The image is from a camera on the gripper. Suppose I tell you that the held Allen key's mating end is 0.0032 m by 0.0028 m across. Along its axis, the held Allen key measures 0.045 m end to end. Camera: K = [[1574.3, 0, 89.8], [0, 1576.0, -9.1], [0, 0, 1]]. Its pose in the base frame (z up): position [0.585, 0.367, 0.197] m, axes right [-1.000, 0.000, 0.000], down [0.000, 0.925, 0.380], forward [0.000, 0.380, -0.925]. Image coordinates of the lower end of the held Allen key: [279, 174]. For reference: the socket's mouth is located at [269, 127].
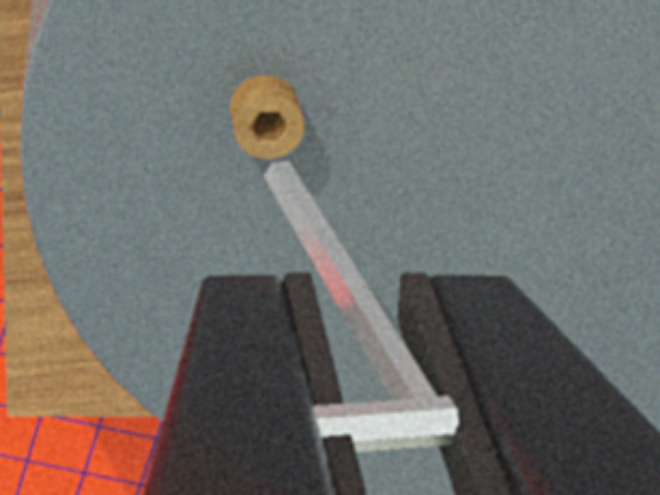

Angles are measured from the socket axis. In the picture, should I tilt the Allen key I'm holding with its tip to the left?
No
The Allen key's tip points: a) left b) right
a
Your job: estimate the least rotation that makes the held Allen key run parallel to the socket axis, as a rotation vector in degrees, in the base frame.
[-6, 7, 0]
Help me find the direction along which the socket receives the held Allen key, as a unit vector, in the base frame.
[0.00, 0.00, -1.00]
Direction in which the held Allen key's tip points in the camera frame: [-0.13, -0.29, 0.95]
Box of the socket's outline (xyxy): [251, 113, 286, 141]
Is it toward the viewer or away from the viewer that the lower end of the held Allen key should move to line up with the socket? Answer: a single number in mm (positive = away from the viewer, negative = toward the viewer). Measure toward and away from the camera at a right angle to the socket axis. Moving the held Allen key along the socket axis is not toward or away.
0.2
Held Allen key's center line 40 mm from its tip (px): [414, 397]
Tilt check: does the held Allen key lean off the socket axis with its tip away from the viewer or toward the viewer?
Away
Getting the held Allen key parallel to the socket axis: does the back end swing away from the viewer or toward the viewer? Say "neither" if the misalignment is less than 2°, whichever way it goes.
Away
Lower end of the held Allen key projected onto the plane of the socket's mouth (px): [268, 125]
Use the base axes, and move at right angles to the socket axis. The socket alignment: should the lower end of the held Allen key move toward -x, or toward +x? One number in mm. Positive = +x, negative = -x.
-0.1
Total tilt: 9°
